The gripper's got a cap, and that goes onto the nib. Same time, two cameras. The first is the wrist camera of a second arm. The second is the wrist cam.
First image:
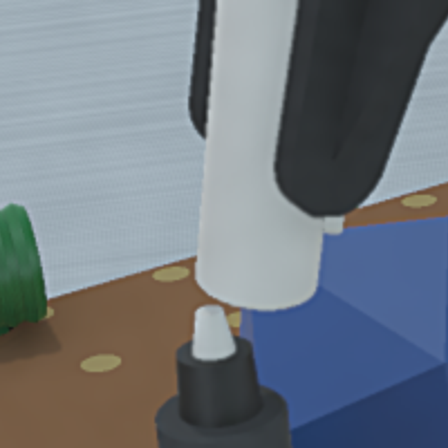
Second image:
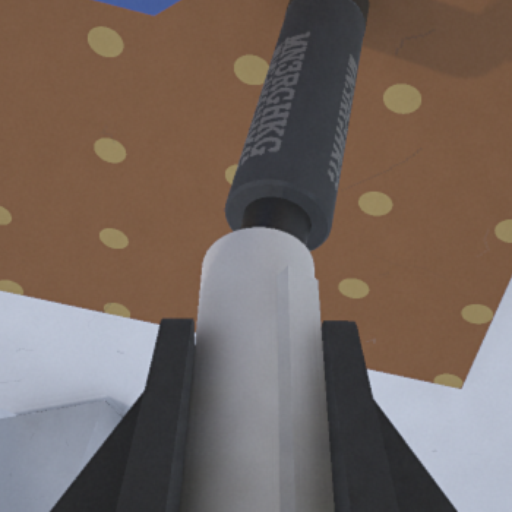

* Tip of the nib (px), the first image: (209, 310)
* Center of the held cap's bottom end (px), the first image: (256, 281)
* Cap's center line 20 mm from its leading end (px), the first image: (270, 143)
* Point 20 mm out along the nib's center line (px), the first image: (192, 166)
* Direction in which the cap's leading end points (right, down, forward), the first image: [-0.10, 0.79, 0.61]
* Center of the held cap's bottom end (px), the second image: (258, 267)
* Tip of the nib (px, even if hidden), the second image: (260, 290)
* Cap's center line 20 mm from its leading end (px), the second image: (256, 383)
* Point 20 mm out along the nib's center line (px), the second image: (231, 409)
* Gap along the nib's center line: 1.8 mm
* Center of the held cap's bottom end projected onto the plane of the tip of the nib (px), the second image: (260, 258)
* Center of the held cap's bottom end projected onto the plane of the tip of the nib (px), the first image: (257, 293)
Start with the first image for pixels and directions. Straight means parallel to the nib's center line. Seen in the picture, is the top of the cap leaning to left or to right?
right
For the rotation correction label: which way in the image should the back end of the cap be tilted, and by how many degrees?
Left, 10°
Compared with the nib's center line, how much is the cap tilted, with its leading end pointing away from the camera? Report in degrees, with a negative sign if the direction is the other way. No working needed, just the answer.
6
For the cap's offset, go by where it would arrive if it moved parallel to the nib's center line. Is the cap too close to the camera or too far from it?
Too far
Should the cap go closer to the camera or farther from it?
Closer
